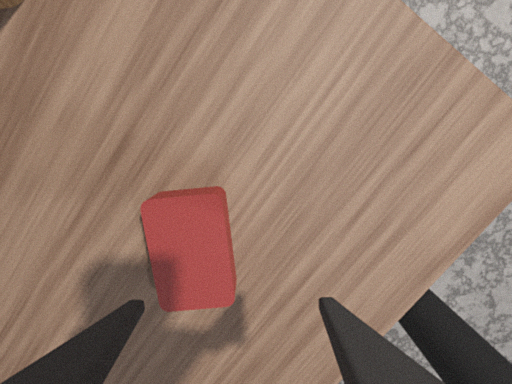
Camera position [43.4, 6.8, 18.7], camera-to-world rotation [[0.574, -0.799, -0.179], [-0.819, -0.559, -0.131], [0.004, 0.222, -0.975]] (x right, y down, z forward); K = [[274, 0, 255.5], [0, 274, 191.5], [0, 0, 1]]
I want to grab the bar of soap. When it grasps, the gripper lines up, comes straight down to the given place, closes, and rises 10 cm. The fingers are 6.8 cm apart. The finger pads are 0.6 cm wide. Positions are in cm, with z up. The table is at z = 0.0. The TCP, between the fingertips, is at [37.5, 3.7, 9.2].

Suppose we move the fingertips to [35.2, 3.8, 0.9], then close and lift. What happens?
A finger hits the bar of soap on the way in.
